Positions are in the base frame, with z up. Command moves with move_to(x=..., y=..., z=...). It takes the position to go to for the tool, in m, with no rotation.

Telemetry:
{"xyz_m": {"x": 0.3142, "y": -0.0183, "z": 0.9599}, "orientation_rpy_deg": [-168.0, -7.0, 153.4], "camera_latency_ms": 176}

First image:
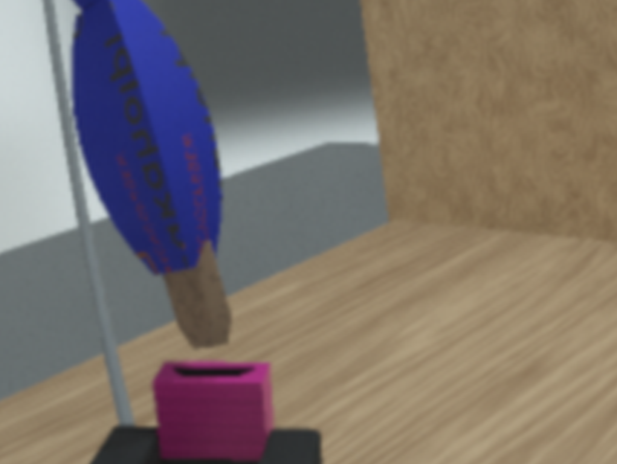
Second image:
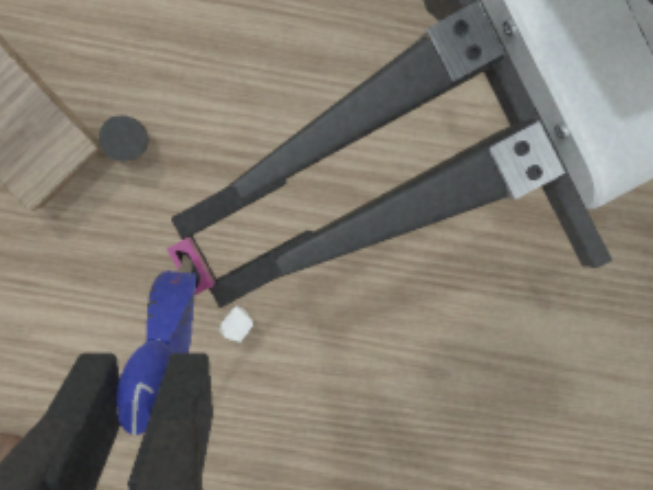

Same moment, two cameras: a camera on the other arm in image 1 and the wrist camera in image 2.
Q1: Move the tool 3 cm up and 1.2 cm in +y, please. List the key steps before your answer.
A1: Now at {"x": 0.3142, "y": -0.0183, "z": 0.9599}
Move by {"x": 0.0000, "y": 0.0120, "z": 0.0300}
x: 0.3142 + 0.0000 = 0.3142
y: -0.0183 + 0.0120 = -0.0063
z: 0.9599 + 0.0300 = 0.9899
=> move_to(x=0.3142, y=-0.0063, z=0.9899)

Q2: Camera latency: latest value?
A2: 176 ms
